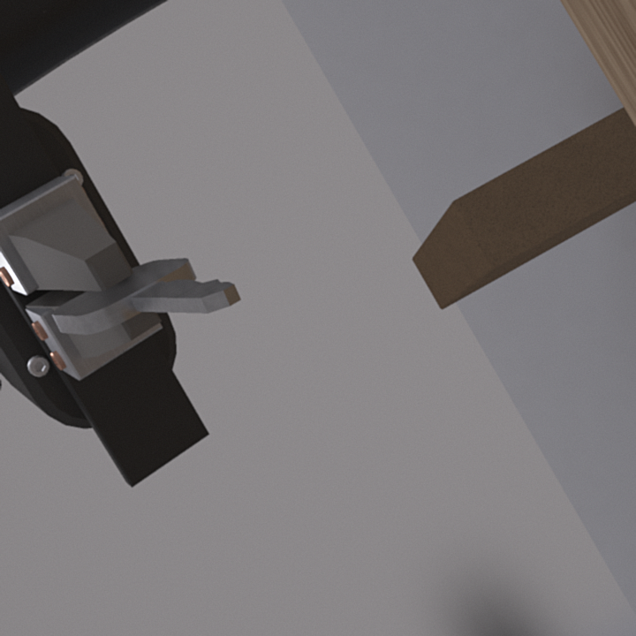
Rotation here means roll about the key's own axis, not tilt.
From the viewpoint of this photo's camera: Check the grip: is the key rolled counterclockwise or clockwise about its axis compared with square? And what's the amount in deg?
Clockwise, 5°
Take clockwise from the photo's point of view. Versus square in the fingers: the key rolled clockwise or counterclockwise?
Clockwise
